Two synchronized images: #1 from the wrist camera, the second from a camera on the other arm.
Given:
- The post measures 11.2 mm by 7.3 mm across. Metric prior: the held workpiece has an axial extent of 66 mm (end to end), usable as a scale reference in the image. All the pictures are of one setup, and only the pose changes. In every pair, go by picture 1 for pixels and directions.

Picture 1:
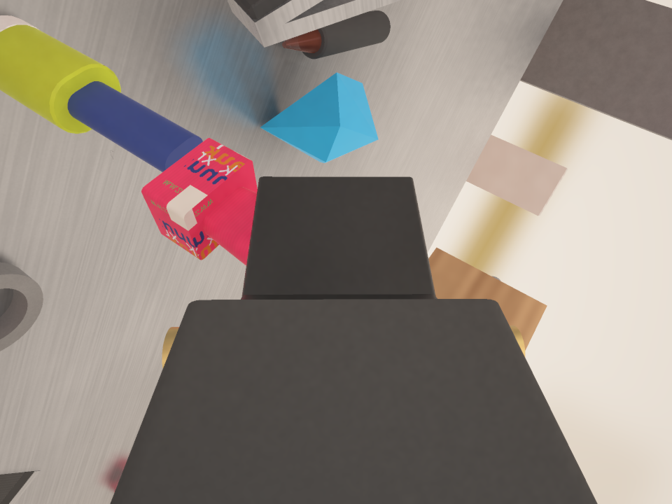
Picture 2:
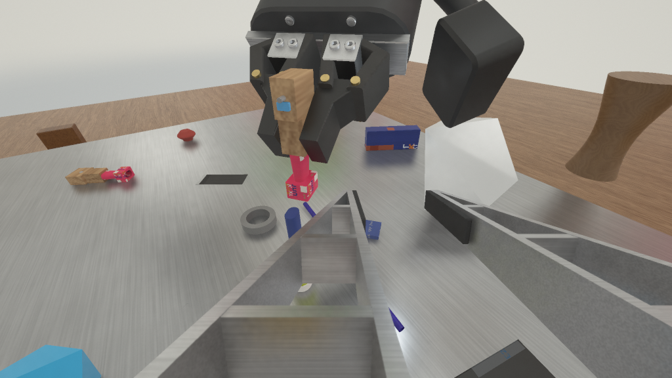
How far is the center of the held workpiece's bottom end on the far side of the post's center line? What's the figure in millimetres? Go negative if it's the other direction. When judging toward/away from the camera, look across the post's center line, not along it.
-8.5

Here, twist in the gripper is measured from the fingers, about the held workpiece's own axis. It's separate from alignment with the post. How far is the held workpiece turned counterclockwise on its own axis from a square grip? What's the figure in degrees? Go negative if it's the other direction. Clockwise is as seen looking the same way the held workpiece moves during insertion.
0

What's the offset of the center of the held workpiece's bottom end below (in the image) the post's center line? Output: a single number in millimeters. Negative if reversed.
5.1
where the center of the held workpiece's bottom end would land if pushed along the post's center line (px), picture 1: [147, 163]
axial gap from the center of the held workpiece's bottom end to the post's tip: 10.4 mm

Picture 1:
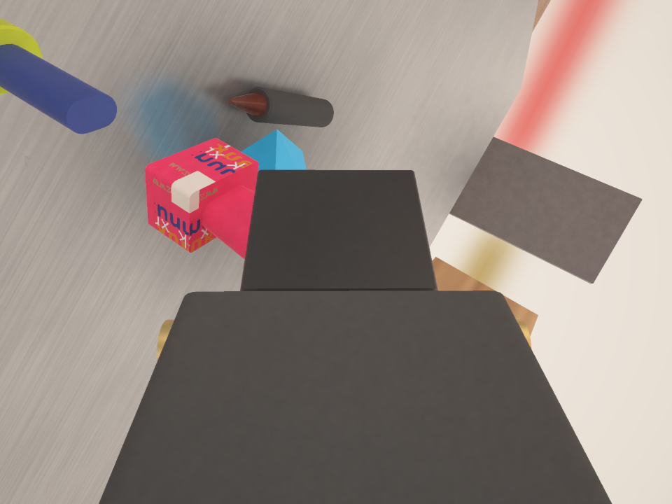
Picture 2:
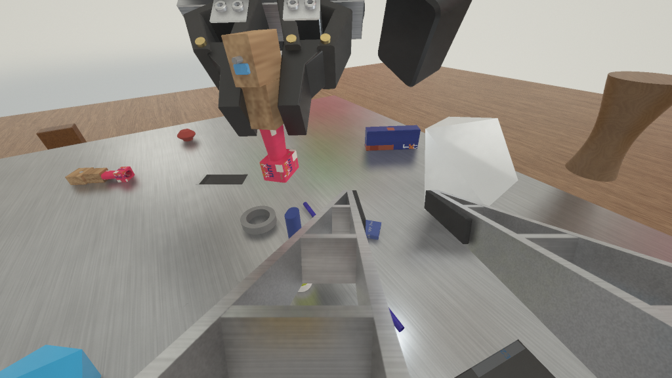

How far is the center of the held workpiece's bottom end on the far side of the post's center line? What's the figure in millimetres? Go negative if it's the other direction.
1.2

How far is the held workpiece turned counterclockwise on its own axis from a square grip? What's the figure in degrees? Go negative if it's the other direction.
-17

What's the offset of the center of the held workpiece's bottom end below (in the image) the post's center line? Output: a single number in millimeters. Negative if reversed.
2.2
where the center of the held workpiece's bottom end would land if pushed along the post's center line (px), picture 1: [92, 125]
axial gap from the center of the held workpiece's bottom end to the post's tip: 26.8 mm

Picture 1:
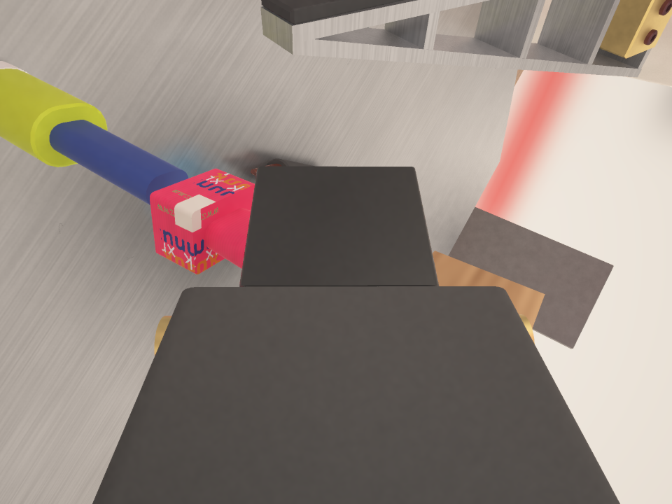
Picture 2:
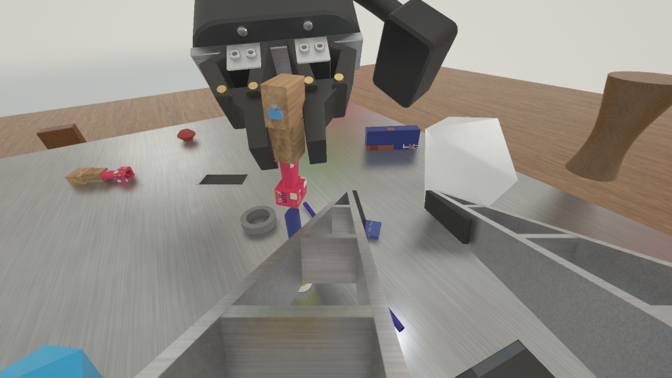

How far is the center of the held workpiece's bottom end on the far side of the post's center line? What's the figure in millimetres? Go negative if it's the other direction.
-2.4

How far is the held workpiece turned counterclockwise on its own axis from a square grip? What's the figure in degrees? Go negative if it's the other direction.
-21

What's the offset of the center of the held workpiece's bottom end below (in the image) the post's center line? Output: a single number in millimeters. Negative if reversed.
1.9
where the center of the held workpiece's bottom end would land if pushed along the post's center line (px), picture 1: [156, 192]
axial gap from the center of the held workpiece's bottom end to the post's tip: 8.9 mm

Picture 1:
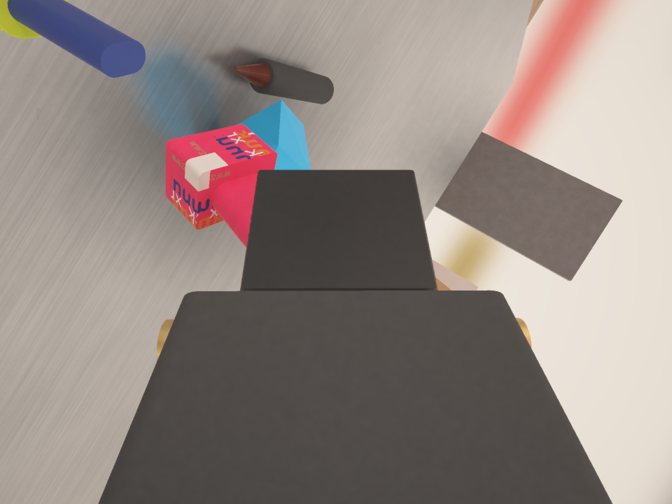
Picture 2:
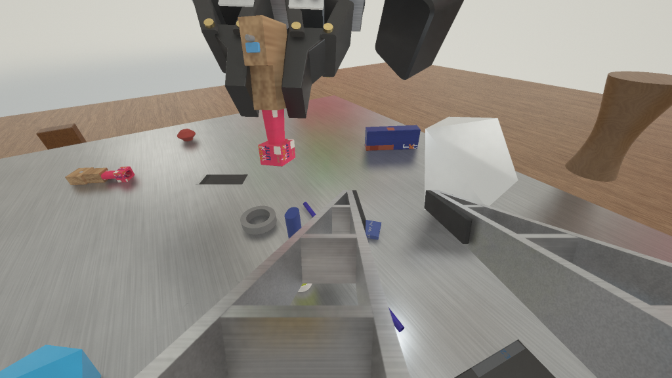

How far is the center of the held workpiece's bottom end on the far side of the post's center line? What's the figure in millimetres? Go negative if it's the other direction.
-0.8

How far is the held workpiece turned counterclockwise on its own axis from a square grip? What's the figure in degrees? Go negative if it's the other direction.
-17

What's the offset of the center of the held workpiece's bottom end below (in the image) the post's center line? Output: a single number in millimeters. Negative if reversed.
9.1
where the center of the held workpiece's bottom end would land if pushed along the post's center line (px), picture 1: [101, 94]
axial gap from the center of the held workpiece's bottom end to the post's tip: 30.9 mm

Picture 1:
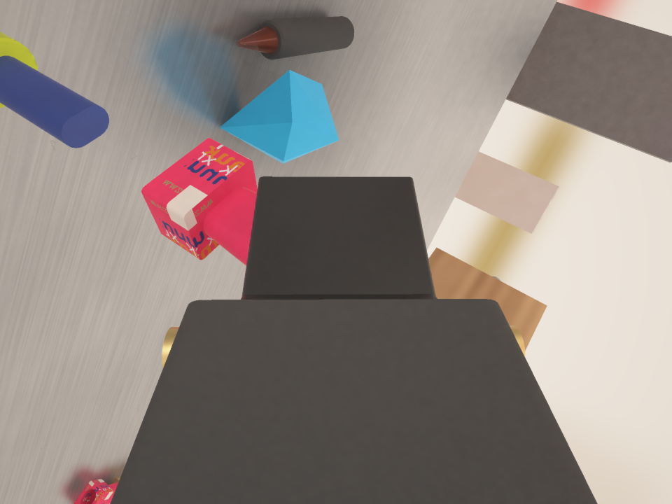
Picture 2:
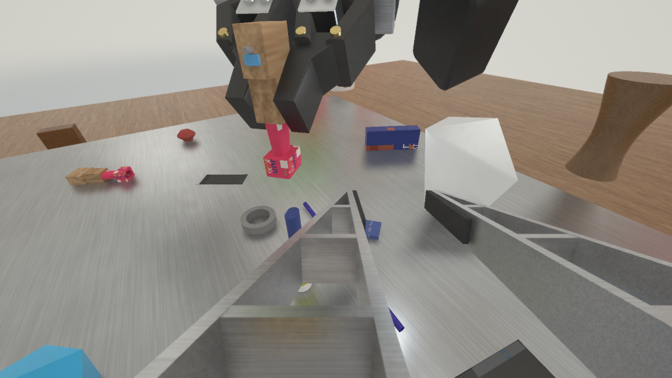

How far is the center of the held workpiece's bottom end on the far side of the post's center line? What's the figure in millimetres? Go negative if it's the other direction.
0.0

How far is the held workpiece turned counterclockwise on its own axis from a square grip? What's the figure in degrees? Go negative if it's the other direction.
0

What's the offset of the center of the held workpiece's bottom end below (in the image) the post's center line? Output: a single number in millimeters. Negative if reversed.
0.0
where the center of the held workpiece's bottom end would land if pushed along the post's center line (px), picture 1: [86, 127]
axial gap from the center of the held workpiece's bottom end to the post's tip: 29.8 mm
